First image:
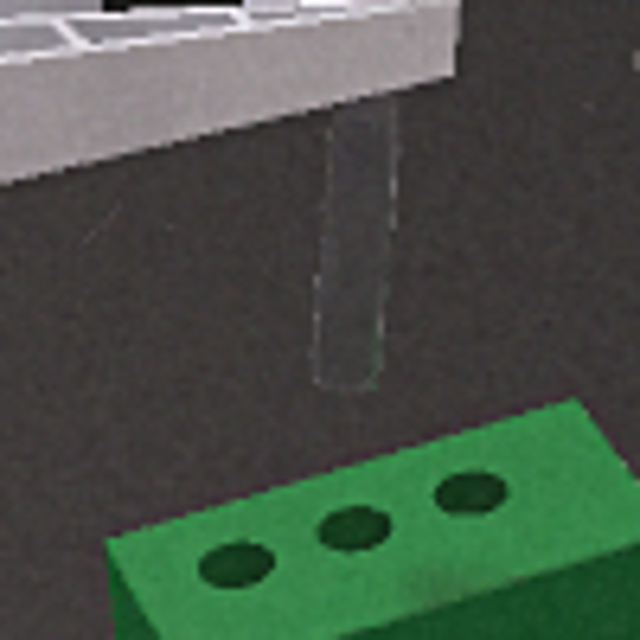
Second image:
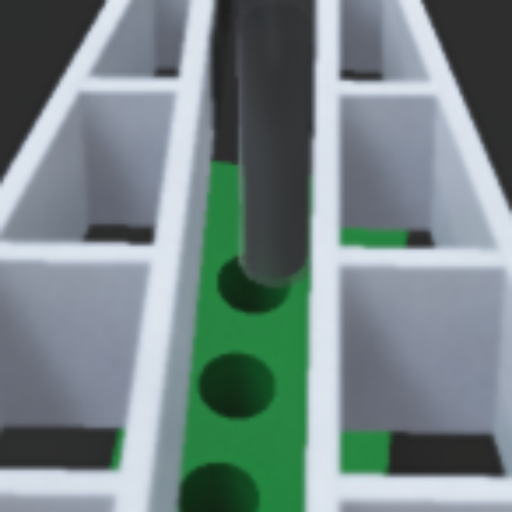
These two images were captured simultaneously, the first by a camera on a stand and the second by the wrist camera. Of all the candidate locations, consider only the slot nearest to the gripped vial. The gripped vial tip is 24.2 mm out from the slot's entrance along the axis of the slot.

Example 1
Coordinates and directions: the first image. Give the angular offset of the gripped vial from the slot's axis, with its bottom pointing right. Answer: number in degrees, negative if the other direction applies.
-9.8

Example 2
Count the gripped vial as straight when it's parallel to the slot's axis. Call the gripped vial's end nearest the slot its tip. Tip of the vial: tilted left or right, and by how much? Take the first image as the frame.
Left by 9.8°

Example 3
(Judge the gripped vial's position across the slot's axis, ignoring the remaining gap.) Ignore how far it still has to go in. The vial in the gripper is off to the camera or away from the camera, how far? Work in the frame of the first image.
To the camera, 3.1 mm.

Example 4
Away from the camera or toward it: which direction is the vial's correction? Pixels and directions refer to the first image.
Away from the camera.

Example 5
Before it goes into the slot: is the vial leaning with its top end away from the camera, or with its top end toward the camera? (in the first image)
away
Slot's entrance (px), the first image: [354, 529]
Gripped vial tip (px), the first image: [343, 380]
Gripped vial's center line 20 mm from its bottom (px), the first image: [357, 227]
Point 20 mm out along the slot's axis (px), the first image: [341, 394]
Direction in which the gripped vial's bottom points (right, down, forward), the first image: [-0.12, 0.95, 0.28]
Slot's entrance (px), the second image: [237, 385]
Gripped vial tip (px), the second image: [276, 265]
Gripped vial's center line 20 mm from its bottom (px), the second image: [276, 118]
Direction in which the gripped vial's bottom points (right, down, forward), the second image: [0.00, 0.89, 0.45]
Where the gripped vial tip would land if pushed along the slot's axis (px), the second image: [262, 392]
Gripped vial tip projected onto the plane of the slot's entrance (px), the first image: [360, 543]

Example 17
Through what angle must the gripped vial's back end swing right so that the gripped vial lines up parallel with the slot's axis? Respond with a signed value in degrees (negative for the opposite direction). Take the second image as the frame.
5.3

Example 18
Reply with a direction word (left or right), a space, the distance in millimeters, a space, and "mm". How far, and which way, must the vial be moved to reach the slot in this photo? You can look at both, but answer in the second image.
left 3.1 mm

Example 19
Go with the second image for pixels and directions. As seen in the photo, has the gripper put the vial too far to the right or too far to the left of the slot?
It has put it too far to the right.
